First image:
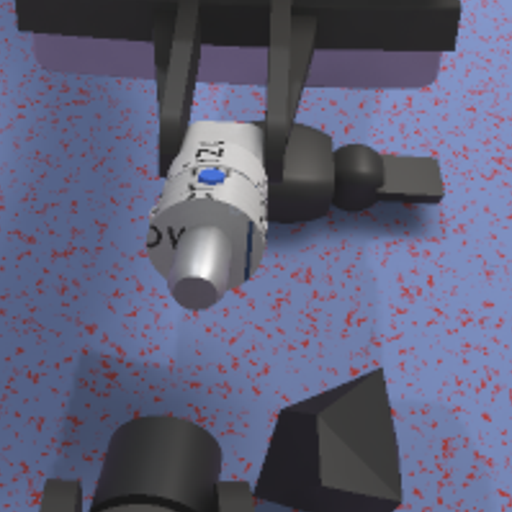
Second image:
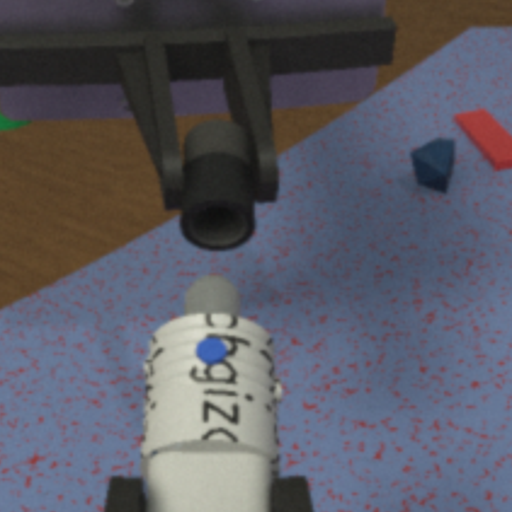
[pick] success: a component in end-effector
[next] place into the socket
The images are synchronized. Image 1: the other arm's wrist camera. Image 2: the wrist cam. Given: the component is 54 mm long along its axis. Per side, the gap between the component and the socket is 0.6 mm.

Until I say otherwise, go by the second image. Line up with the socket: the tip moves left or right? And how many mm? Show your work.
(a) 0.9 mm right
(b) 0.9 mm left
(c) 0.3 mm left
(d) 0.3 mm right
Tip at (213, 287), socket at (217, 226)
Gap along the axis ≈ 25.8 mm
Pushed straight in, it lands at (213, 189)
Its miss has a component of 4.6 px left
Scale that way ≈ 5.16 px/mm
Offset = 4.6 / 5.16 = 0.9 mm
Answer: a

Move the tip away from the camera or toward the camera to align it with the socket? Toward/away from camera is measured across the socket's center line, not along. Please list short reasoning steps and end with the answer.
The second image: tip at (213, 287), socket at (217, 226)
The first image: tip at (195, 293), socket at (165, 453)
Let g be the gap along the axis, d the offset away from the second image's camera, and s the offset to the right in the second image
s ≈ -0.9 mm
In the second image it looks 10.8 mm out along the axis: 0.7 g + 0.71 d = 10.8
In the first image it looks 25.8 mm out along the axis: 0.72 g - 0.7 d - 0.06 s = 25.8
Solving: g = 25.8 mm, d = -10.2 mm
Answer: Away

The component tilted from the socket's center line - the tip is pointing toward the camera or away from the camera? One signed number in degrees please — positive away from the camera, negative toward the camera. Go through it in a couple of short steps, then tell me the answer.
If it were straight, the component would be seen about 49° from end-on
It's seen about 49° from end-on
Its rear end leans 49 - 49 = 0°
Answer: 0

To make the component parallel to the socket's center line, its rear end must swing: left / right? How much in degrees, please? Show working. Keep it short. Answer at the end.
Tip at (213, 287)
30 mm back along its center line: (210, 432)
If it were straight, that would be at (214, 433)
The difference has a component of 3.2 px left
At about 7.11 px/mm, that's 3.2 / 7.11 = 0.5 mm
Its rear end leans asin(0.5 / 30) = 1° that way, so its tip points right
Answer: Right, 1°
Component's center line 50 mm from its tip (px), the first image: (222, 155)
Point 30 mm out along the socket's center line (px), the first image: (189, 329)
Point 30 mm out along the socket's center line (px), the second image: (218, 341)
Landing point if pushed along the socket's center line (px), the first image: (174, 401)

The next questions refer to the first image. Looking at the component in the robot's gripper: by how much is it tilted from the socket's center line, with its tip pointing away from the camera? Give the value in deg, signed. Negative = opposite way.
0
